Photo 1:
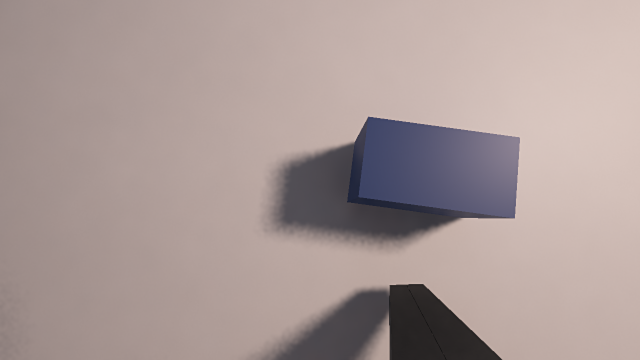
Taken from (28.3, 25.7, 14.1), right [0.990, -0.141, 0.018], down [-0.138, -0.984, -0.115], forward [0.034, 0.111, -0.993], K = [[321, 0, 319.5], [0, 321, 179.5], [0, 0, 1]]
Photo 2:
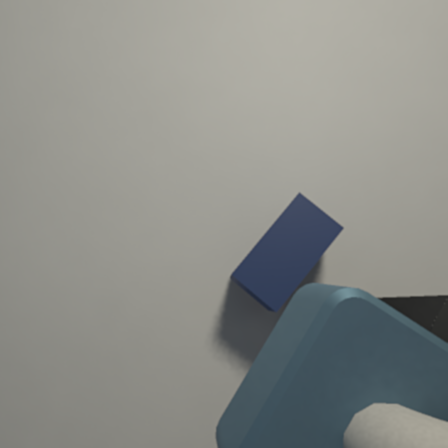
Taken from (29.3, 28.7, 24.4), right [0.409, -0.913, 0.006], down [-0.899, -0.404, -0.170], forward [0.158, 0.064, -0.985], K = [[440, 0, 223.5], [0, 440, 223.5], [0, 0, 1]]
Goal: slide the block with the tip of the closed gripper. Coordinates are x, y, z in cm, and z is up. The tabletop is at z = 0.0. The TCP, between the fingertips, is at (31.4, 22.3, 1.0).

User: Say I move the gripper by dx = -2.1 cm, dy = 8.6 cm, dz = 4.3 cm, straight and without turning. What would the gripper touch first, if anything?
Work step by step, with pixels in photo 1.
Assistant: Path of the gripper's tip: (404, 291) to (326, 35)
Height above the table: 1.0 cm to 5.2 cm
After 3.7 cm, a finger hits the block at (400, 203).
Answer: The block
